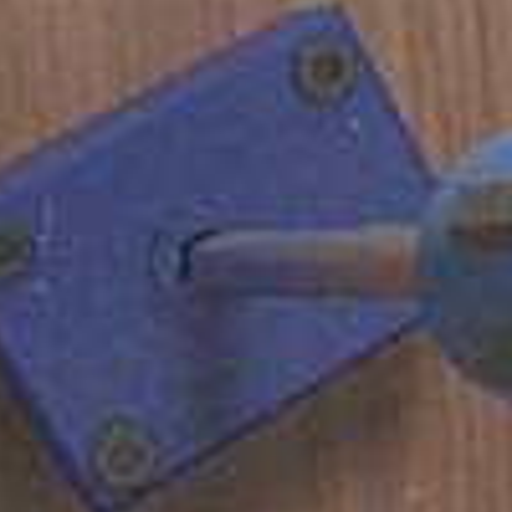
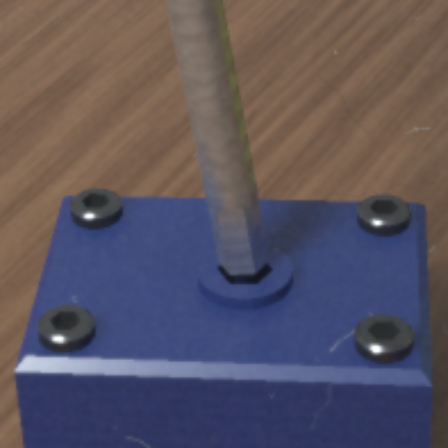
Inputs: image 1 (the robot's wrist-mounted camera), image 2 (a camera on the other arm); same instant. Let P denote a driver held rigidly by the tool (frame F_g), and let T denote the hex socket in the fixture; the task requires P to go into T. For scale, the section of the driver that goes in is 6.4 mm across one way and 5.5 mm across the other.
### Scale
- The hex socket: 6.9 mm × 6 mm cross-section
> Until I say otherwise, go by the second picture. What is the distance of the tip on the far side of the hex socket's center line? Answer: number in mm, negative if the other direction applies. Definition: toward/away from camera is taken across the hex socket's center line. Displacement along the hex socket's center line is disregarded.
0.6

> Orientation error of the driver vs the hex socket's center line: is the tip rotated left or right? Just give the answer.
right

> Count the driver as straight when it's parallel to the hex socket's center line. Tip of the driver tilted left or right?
Right

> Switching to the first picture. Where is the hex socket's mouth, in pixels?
(210, 260)

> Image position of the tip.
(213, 265)

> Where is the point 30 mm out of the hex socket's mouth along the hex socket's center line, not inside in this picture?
(274, 282)

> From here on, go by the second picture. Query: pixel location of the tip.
(244, 263)

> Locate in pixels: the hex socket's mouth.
(244, 269)

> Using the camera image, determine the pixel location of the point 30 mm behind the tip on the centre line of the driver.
(204, 53)

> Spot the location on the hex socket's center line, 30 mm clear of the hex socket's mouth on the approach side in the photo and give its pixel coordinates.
(237, 58)

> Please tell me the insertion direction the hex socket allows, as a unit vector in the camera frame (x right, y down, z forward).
[0.05, 0.86, 0.50]

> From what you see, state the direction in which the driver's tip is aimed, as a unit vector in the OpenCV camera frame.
[0.18, 0.86, 0.48]

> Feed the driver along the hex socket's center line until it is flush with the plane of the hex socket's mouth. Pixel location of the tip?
(245, 266)

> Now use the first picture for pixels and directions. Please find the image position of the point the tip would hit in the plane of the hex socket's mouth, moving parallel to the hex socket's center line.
(212, 265)

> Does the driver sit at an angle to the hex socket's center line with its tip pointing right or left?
left

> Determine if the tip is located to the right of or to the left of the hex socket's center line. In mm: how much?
right, 0.3 mm
